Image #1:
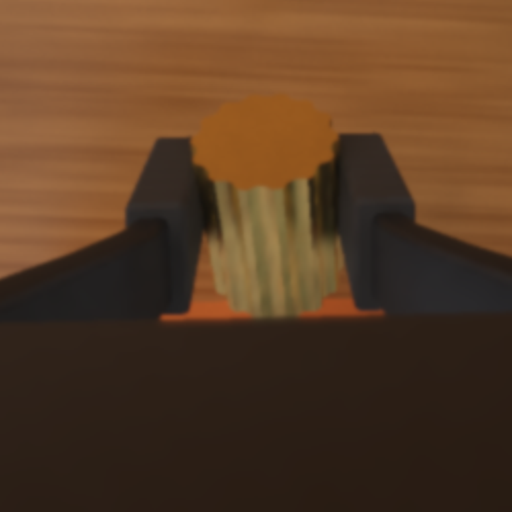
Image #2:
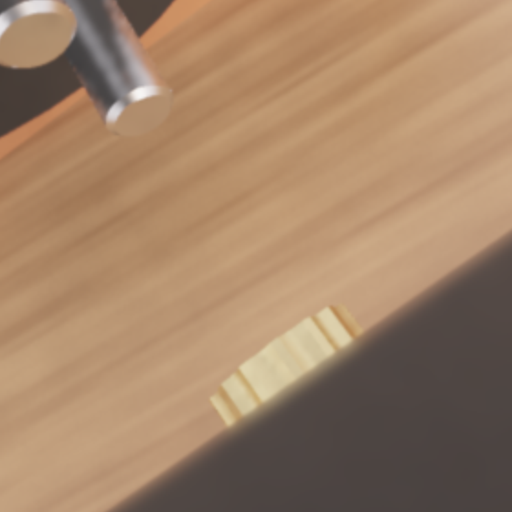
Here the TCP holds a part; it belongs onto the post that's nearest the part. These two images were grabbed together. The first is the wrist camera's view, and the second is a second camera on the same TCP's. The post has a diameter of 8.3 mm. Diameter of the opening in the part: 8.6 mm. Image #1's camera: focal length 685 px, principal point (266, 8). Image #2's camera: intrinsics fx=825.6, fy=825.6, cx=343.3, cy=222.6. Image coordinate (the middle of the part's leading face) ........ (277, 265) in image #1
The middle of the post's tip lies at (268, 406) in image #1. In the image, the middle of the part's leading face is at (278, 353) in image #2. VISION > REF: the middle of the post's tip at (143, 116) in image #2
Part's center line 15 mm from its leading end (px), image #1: (268, 179)
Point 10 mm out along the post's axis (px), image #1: (267, 373)
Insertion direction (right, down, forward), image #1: [0.02, 0.81, 0.59]
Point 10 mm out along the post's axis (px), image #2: (184, 184)
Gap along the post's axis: 30.3 mm
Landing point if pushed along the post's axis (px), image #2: (149, 136)
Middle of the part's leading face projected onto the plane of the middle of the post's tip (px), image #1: (278, 378)
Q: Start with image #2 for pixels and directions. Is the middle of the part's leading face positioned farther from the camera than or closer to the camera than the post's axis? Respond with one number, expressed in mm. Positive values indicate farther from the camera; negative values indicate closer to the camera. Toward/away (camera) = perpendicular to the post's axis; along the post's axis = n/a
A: +4.3
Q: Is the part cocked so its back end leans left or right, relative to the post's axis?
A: Right
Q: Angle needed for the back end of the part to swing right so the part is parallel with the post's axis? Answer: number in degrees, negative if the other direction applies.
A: -5
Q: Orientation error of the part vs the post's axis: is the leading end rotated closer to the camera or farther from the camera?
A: Closer
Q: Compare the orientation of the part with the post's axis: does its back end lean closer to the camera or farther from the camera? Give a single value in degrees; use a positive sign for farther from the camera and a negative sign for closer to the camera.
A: +6
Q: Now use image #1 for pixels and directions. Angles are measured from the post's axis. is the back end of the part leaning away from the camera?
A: yes
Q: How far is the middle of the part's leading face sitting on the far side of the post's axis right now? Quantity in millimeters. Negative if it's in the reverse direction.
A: +4.0
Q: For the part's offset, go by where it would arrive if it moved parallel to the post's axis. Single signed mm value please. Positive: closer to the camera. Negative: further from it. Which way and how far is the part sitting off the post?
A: -4.0
